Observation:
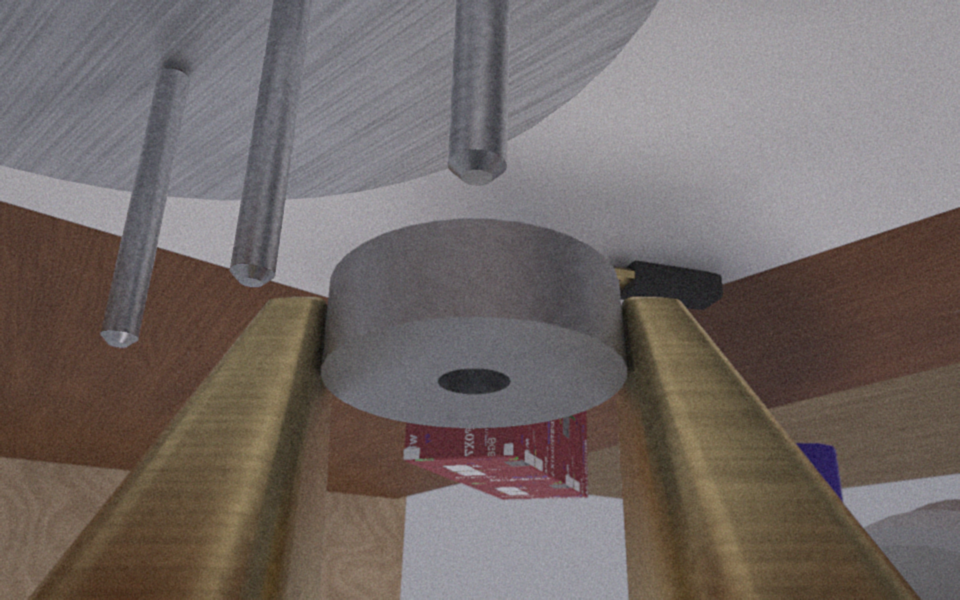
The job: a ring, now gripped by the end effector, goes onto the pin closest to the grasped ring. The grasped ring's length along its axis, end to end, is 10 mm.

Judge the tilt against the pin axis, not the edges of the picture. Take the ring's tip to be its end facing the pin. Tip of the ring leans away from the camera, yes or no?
Yes
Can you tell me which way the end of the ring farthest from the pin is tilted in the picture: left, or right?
Right
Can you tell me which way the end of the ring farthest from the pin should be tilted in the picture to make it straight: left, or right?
Left
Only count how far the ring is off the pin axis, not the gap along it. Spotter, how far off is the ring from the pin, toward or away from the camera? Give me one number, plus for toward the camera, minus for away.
+1 mm
